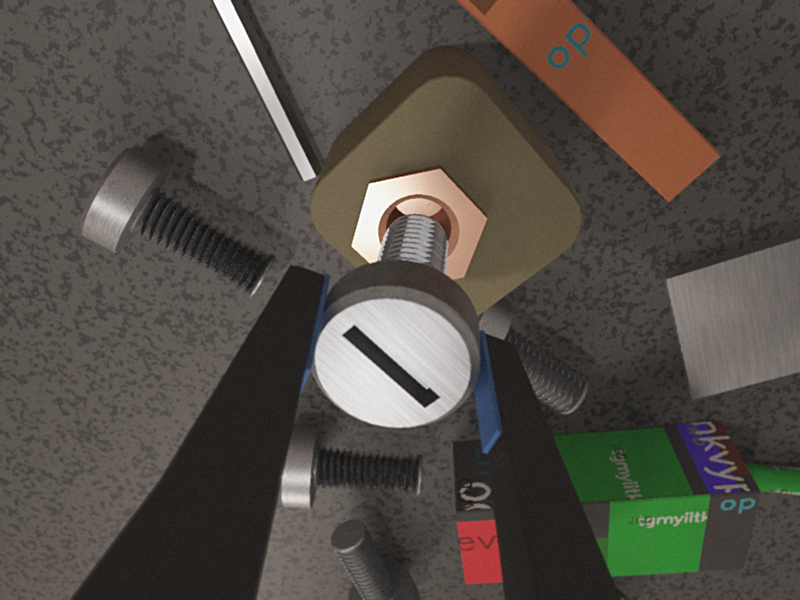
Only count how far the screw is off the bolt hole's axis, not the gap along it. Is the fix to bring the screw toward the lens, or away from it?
Away from the lens, 1.1 mm.
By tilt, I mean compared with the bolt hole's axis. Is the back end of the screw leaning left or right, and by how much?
Left, 4°
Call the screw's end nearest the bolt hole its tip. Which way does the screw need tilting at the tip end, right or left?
Left
